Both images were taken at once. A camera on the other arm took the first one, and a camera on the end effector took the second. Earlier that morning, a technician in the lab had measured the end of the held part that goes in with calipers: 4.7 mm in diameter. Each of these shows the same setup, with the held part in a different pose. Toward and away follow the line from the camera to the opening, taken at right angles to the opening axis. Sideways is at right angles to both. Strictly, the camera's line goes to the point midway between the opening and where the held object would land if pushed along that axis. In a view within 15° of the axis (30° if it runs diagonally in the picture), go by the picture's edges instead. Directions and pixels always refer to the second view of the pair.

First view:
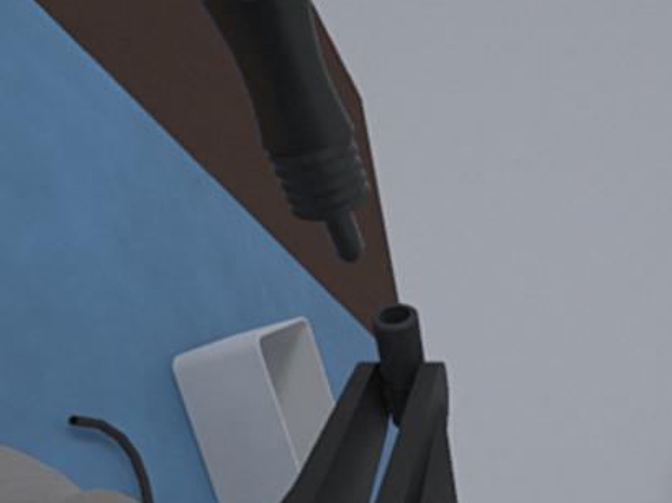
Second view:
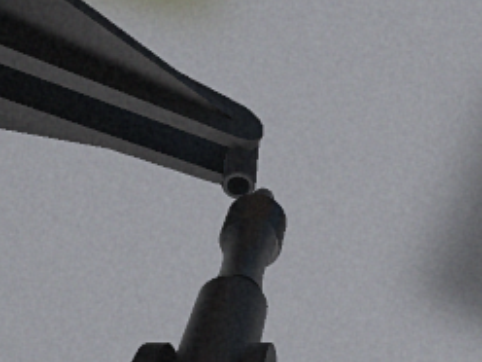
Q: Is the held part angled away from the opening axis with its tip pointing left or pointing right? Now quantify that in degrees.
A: right, 6°
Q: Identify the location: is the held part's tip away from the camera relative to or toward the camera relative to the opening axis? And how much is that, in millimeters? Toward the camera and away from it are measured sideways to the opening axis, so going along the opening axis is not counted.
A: toward, 4.7 mm
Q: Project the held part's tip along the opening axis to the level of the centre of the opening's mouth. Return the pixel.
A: [265, 171]

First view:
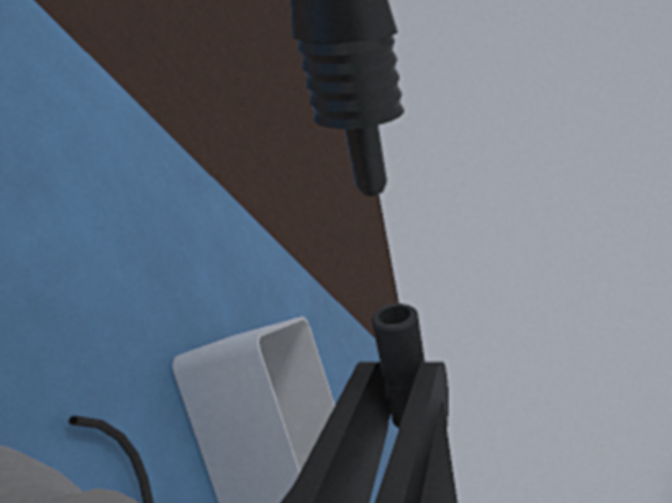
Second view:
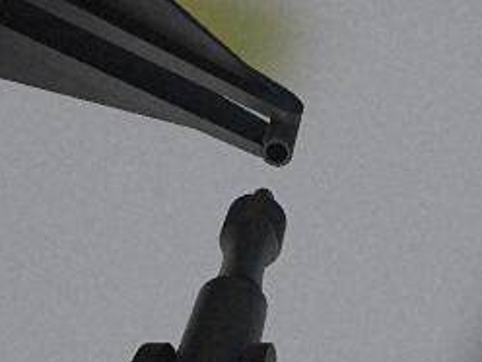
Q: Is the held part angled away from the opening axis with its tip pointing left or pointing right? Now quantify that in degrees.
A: 0°
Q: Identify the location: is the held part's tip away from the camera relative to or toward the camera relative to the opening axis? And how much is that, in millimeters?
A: 0.0 mm
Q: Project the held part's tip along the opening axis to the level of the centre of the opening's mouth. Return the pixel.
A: [276, 153]

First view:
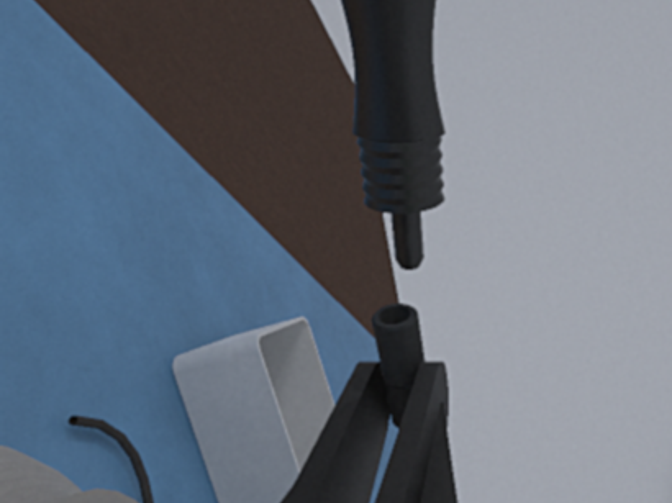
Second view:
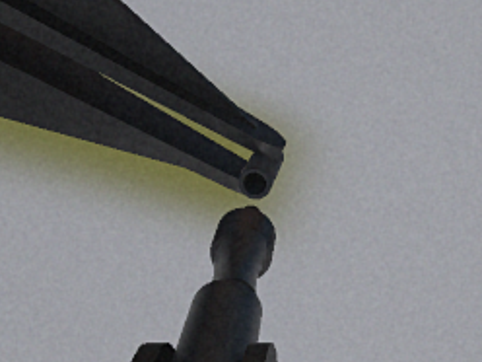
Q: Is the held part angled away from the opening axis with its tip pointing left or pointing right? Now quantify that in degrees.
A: left, 5°
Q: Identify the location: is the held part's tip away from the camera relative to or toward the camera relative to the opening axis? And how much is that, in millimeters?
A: away, 3.3 mm
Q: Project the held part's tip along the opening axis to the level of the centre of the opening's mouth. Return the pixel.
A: [257, 200]

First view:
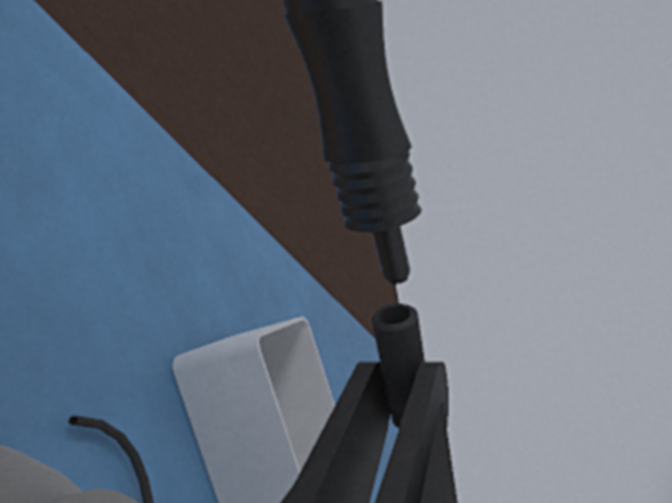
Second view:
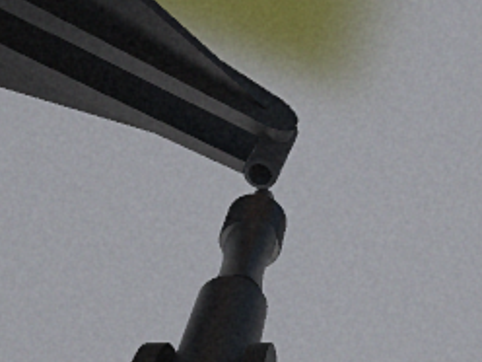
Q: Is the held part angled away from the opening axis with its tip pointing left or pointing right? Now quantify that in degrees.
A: left, 4°
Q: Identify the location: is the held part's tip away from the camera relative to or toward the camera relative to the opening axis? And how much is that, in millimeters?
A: away, 0.9 mm
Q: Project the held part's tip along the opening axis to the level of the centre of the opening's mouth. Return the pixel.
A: [269, 183]
